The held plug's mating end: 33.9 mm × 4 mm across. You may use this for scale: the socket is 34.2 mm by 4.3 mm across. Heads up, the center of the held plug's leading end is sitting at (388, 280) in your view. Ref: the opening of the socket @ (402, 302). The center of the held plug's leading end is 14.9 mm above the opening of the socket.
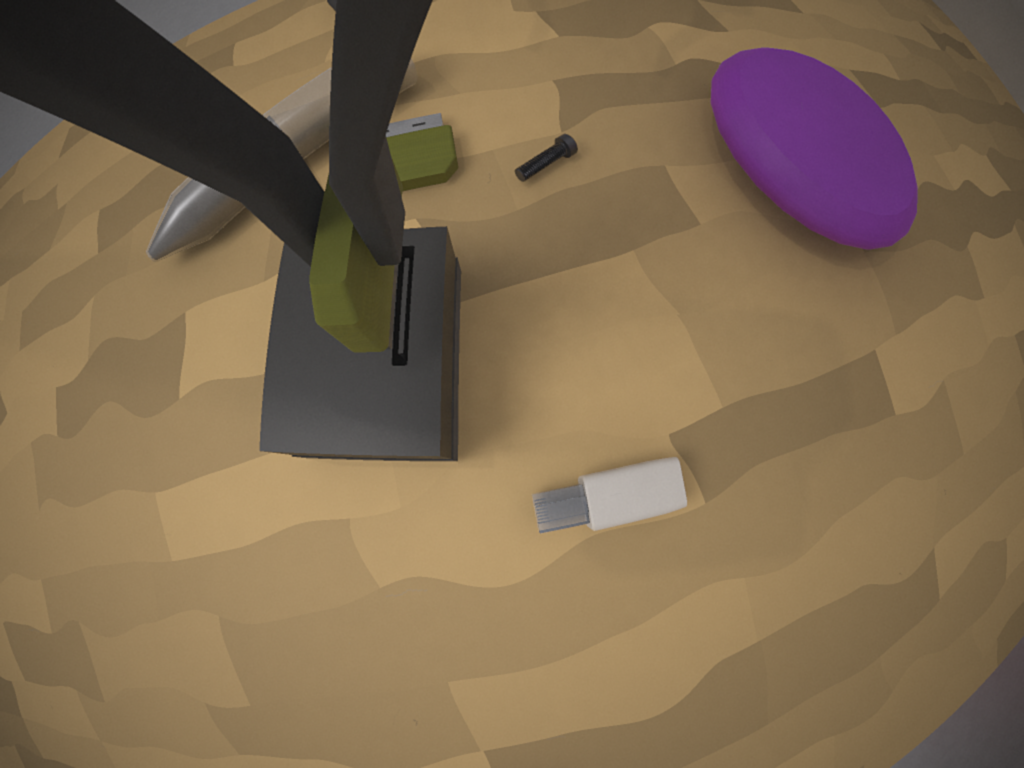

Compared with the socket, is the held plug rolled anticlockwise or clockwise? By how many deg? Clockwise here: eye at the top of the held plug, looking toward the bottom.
0°

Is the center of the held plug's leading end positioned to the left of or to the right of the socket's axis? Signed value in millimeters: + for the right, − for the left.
0.1

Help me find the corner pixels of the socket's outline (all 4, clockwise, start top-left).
(399, 246), (414, 245), (407, 365), (391, 365)

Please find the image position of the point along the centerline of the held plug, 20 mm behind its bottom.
(362, 239)

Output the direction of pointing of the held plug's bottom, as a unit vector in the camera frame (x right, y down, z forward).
[0.01, 0.19, 0.98]

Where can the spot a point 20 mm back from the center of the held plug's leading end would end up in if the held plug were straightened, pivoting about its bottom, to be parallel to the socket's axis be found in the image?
(362, 239)

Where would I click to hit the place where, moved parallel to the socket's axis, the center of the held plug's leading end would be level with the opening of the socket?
(403, 303)
